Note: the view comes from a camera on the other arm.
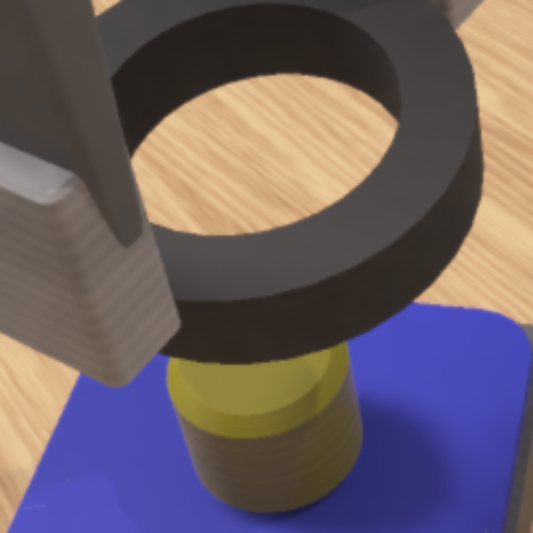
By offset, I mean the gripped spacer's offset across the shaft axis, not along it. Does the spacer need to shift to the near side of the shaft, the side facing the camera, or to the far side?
far
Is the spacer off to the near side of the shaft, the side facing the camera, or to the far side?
near
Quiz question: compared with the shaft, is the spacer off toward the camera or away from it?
Toward it
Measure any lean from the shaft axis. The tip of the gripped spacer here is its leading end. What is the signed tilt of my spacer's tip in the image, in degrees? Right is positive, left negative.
3°
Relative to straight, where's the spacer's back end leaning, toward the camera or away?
It's leaning toward the camera.
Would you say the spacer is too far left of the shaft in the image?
No
